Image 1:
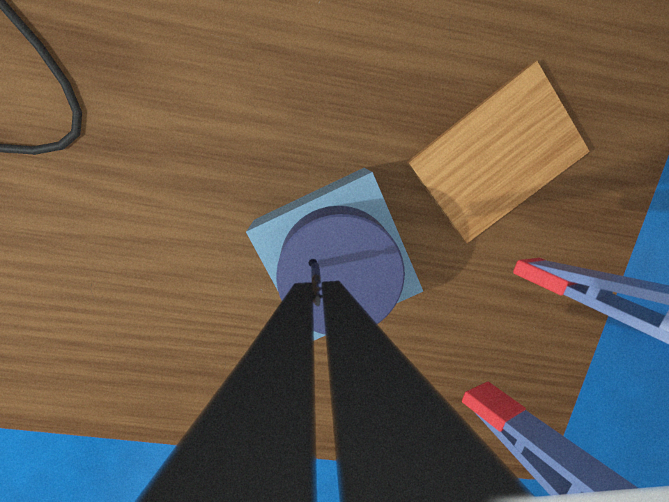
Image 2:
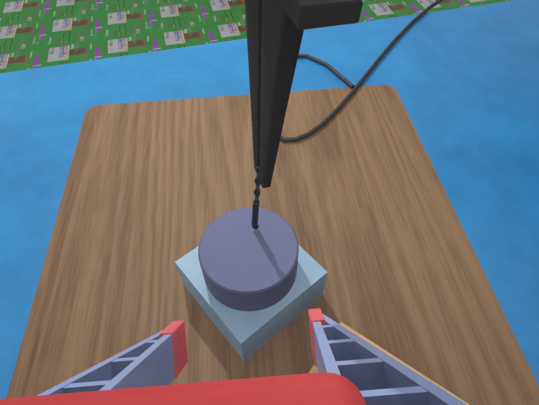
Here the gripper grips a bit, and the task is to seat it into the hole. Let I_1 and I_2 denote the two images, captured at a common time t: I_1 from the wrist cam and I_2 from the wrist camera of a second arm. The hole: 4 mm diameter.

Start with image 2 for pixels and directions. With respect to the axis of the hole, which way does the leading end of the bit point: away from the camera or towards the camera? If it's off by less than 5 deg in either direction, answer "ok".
ok
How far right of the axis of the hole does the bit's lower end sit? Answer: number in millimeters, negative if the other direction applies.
-0.5
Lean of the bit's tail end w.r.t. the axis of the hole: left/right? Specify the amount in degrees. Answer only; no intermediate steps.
Right, 4.7 deg
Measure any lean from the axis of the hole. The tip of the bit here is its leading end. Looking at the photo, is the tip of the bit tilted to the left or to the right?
To the left.
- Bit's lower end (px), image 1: [315, 266]
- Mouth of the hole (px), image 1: [312, 262]
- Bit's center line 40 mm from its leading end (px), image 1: [317, 292]
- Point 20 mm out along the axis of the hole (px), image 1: [313, 277]
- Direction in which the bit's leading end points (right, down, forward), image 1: [-0.06, -0.19, 0.98]
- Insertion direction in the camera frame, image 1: [-0.06, -0.27, 0.96]
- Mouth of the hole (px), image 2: [255, 226]
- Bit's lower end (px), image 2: [254, 225]
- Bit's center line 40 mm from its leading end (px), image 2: [257, 180]
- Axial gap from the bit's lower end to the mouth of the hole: 2.7 mm
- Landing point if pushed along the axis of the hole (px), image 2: [254, 227]
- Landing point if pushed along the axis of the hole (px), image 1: [315, 264]
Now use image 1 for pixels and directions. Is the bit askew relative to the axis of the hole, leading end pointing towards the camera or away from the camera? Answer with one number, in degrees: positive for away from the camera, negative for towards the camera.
+4.7
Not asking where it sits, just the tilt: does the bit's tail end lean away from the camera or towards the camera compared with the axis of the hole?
Towards
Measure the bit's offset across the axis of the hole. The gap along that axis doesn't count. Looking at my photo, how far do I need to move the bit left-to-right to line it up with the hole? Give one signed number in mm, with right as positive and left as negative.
-0.9 mm
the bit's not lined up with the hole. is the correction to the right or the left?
to the left
